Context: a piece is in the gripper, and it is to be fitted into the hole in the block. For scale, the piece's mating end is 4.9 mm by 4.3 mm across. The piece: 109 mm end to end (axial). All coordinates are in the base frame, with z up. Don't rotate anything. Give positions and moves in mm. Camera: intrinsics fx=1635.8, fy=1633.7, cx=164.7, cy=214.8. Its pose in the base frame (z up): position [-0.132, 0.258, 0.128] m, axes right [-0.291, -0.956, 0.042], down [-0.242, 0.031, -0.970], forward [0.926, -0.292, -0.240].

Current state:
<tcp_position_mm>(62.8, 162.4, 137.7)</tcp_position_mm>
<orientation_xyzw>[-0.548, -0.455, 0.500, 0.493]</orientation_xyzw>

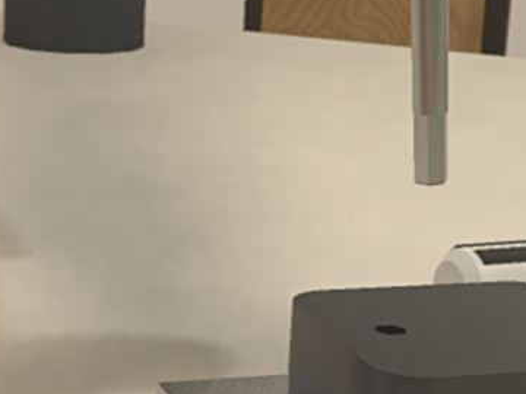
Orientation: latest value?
[-0.548, -0.455, 0.500, 0.493]

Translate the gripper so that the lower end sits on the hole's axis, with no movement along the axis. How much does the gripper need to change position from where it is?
(8.8, 0.1, 0.0)
